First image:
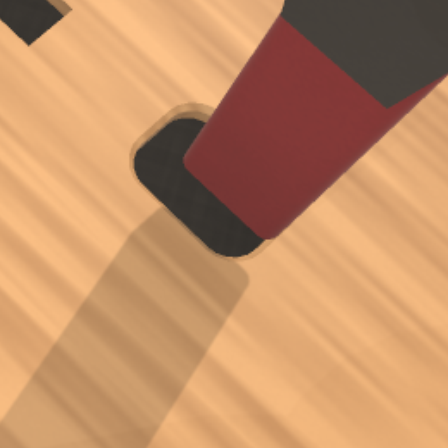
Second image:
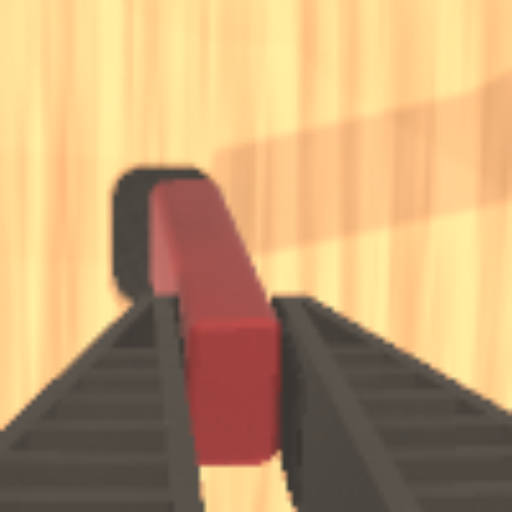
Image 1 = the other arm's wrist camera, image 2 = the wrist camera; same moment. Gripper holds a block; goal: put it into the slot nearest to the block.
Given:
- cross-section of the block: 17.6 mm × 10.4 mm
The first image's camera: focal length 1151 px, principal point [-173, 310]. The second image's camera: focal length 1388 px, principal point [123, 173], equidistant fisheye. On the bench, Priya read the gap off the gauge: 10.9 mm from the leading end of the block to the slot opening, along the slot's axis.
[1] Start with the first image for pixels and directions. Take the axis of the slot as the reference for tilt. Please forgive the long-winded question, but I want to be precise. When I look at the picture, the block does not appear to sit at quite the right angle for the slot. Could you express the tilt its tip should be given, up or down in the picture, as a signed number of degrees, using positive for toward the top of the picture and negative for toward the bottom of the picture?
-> -2°
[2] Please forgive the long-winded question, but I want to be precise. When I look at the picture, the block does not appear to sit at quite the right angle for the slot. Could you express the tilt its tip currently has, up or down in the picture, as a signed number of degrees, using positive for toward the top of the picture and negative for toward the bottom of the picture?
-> +2°
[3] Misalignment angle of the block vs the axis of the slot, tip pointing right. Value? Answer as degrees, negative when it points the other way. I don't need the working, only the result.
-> 2
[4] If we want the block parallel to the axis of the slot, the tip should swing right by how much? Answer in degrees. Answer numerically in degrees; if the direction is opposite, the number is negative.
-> -2
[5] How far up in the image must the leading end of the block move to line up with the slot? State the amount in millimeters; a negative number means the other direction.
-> 4.8
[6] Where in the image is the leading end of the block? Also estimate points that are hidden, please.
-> [245, 181]
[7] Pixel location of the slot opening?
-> [214, 180]
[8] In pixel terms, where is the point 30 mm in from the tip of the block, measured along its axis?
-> [323, 89]
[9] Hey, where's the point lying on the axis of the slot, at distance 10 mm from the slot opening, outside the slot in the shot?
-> [235, 153]
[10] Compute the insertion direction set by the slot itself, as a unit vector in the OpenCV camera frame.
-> [0.00, 0.28, 0.96]
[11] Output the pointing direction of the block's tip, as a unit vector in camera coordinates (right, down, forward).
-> [0.04, 0.26, 0.97]
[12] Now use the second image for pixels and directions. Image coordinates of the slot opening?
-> [165, 239]
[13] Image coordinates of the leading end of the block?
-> [185, 234]
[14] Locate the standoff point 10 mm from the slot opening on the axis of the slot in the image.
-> [167, 257]
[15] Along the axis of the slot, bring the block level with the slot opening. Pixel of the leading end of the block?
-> [182, 216]
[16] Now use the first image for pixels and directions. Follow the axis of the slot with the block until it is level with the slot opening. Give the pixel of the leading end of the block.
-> [221, 209]
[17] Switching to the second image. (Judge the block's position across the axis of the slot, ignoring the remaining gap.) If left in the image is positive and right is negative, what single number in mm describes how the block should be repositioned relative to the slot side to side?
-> +3.3 mm
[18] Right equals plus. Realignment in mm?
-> -3.3 mm
